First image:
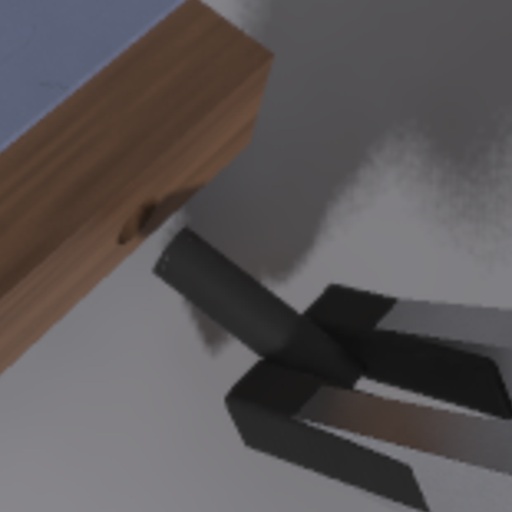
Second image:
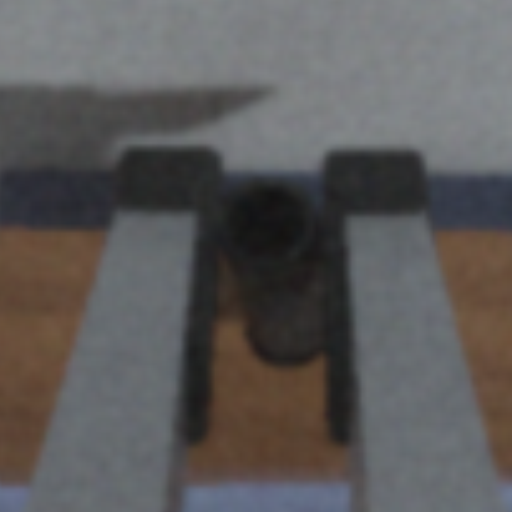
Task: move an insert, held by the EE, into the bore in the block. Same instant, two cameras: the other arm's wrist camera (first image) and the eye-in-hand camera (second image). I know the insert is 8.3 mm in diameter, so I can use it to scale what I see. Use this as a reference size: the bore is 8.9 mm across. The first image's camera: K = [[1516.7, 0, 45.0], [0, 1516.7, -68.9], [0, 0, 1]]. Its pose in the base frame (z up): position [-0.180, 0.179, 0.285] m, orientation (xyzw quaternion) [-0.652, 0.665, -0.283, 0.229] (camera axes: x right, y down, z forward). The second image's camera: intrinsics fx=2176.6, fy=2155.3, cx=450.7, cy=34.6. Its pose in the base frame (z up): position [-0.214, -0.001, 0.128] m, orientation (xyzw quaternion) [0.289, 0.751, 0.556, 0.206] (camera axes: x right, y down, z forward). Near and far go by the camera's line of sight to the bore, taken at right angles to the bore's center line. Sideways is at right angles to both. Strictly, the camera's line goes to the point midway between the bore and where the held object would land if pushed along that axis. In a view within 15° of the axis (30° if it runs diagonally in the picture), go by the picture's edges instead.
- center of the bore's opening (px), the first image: (137, 220)
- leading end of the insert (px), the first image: (170, 249)
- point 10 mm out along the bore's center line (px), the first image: (189, 264)
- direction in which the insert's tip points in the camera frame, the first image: [-0.77, -0.55, 0.34]
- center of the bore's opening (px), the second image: (288, 325)
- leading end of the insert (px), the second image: (290, 313)
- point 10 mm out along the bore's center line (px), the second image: (289, 307)
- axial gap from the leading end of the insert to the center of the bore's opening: 6.5 mm
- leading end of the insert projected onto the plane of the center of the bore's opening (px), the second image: (290, 325)
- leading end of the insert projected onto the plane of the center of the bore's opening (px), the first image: (136, 221)
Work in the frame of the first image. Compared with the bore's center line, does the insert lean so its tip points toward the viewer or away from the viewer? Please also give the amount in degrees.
toward, 6°
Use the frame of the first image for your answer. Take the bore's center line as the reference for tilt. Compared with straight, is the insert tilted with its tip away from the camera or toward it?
It's tilted with its tip toward the camera.
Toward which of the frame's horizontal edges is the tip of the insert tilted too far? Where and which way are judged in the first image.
Toward the bottom edge
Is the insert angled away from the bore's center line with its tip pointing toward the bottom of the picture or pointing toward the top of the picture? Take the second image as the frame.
down
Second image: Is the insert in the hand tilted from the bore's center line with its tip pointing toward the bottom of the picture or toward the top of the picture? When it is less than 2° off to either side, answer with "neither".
down
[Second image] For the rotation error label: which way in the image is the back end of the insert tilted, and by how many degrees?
Left, 4°
